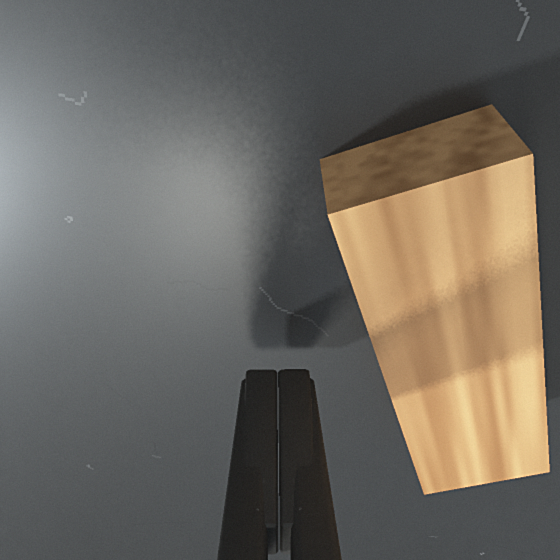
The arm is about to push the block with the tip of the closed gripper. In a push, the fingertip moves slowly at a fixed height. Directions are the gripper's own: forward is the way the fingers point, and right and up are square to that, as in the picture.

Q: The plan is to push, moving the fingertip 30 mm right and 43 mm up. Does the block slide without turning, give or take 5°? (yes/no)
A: no

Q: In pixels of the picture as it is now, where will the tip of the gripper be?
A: (435, 234)
